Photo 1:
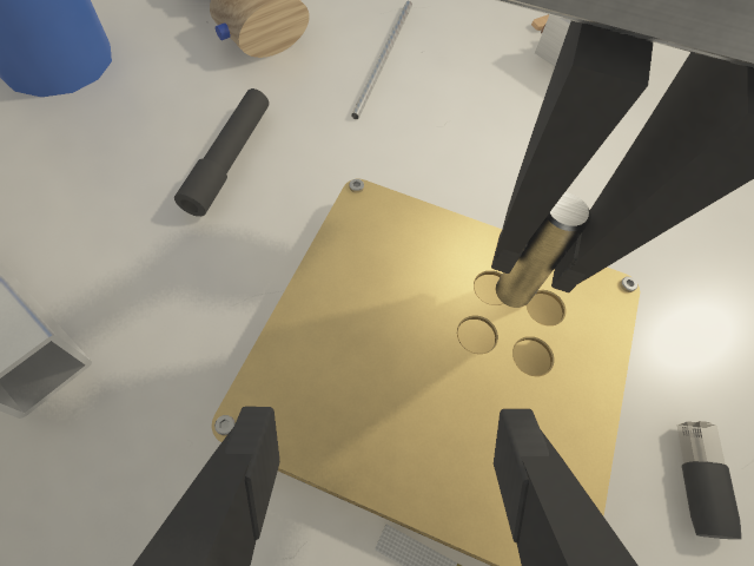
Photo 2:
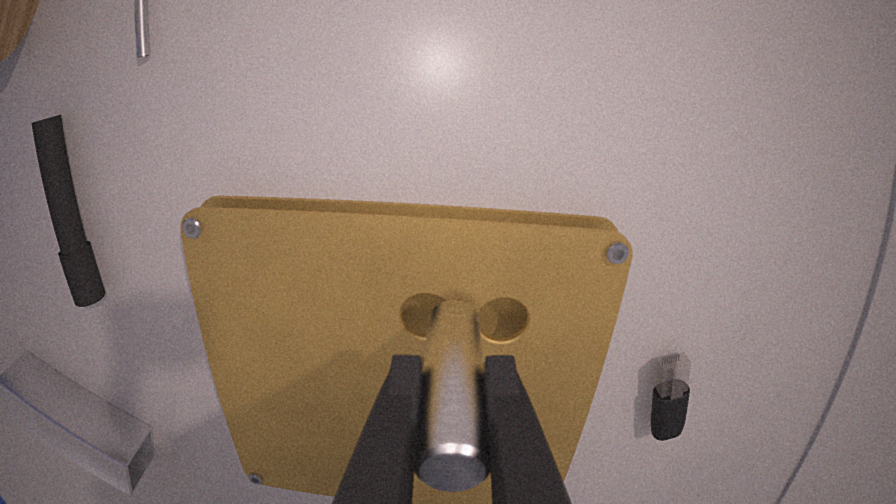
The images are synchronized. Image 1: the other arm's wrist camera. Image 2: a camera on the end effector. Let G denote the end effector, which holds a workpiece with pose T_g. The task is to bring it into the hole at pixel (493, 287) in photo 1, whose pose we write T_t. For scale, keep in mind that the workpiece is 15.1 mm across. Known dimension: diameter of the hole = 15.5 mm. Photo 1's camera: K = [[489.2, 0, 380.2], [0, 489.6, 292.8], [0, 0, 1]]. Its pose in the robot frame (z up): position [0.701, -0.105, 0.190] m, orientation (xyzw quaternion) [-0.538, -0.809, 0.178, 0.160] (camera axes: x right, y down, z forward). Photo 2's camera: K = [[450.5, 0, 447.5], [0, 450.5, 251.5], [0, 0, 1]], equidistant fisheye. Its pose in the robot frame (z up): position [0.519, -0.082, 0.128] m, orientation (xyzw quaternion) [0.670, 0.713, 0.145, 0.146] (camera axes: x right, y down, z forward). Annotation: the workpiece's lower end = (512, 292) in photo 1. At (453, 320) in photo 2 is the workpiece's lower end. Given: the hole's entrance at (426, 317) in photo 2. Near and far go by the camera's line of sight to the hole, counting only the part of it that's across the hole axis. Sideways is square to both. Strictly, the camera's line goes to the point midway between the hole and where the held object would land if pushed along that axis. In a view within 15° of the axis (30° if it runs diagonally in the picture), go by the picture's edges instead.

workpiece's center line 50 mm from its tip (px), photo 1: (560, 220)
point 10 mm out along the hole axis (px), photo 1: (499, 275)
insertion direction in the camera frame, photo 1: [-0.07, 0.46, 0.89]
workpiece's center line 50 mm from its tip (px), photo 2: (452, 450)
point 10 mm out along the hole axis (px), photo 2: (424, 336)
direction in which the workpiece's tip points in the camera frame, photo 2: [0.01, -0.40, 0.92]
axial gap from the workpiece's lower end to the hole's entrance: 1.3 mm
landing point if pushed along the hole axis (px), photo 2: (453, 317)
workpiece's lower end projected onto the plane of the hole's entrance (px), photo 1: (511, 293)
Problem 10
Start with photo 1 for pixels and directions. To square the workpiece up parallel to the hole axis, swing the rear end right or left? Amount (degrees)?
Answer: 0°
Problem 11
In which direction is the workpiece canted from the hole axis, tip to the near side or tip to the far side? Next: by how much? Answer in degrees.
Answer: 0°
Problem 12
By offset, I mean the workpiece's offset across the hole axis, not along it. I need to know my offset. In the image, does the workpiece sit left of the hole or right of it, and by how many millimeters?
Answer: Right of it, 7.9 mm
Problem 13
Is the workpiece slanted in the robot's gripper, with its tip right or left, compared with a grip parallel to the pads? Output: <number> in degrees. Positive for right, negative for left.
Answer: 0
